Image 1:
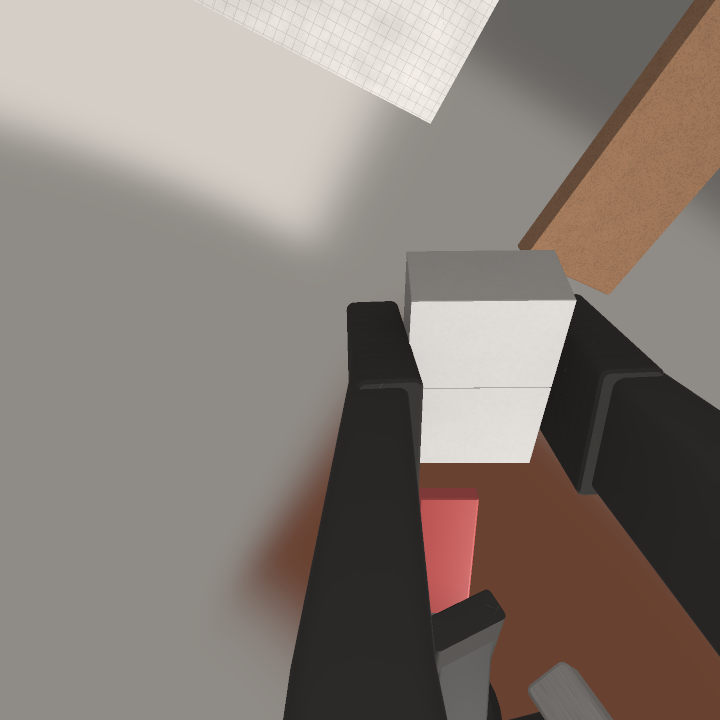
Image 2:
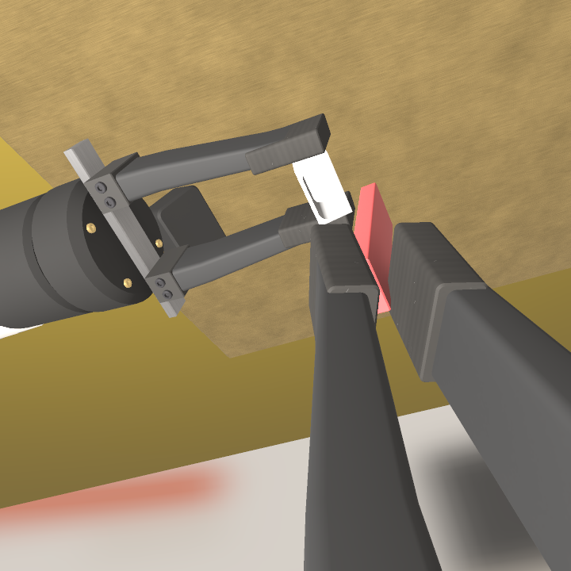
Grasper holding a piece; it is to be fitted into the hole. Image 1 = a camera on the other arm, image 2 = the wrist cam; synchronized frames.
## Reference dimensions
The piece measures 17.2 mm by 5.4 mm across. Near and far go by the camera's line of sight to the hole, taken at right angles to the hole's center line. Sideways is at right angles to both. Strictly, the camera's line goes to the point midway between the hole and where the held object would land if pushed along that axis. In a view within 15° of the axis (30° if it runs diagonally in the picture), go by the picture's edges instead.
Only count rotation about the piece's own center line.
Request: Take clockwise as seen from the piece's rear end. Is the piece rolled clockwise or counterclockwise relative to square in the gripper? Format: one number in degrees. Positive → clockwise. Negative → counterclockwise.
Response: -27

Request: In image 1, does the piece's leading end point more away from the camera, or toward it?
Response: Toward

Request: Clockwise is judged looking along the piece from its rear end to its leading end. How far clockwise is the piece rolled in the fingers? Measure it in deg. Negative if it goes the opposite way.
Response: -27

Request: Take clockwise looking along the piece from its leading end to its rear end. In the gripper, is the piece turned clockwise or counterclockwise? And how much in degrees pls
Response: 27° clockwise

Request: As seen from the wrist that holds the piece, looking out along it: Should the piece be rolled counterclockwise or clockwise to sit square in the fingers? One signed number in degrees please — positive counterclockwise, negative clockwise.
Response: -27
